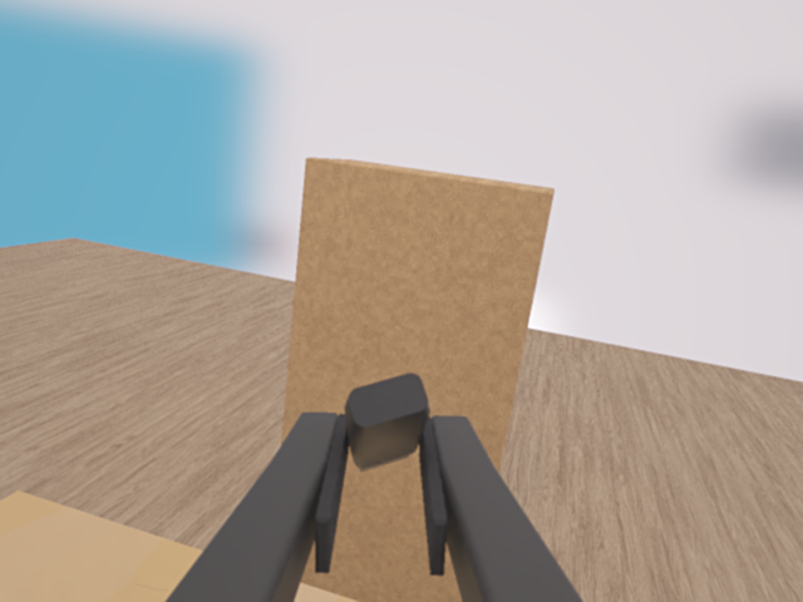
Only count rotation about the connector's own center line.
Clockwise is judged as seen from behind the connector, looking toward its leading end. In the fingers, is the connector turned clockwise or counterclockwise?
Counterclockwise
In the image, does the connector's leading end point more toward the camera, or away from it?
Away
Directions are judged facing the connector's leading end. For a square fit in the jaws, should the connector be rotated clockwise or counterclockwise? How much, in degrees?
19° counterclockwise
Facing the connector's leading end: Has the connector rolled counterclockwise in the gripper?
No
